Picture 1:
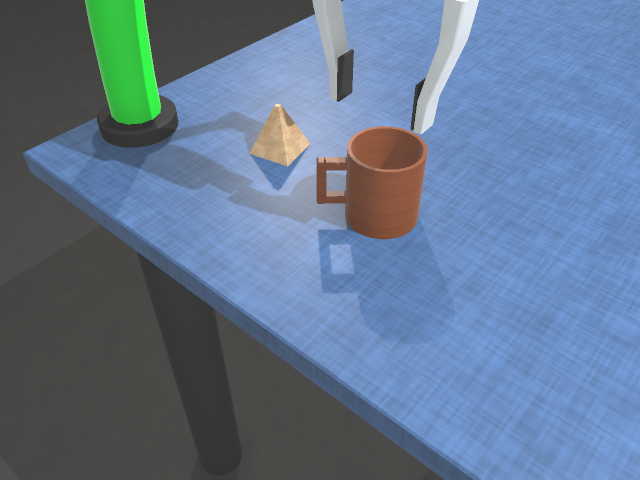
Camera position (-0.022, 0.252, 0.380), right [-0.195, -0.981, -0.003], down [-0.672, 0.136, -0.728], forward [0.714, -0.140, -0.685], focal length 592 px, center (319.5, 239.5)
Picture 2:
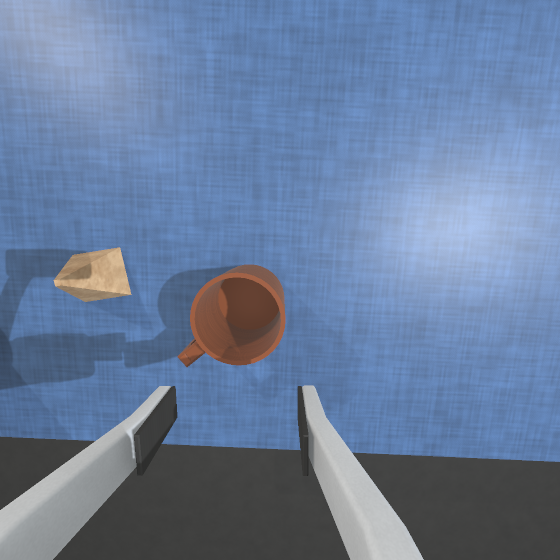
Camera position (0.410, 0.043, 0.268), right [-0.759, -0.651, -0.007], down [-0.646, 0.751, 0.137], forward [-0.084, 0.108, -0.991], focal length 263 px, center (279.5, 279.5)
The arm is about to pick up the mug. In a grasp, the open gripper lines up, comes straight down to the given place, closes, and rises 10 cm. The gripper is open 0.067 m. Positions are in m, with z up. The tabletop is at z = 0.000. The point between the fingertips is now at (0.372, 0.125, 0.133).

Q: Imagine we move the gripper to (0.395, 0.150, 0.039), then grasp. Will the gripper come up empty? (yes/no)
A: yes
